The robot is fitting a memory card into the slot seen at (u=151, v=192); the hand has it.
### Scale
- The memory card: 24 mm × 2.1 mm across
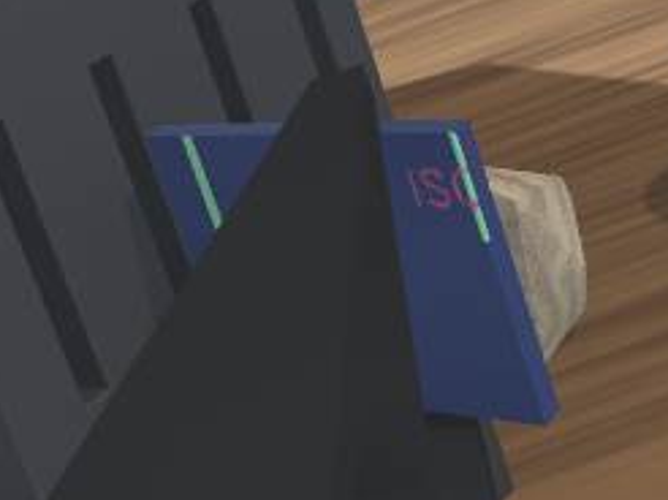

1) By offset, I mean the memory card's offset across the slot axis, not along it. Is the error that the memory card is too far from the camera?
Yes
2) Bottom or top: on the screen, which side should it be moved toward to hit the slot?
top
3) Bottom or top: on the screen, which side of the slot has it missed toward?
bottom
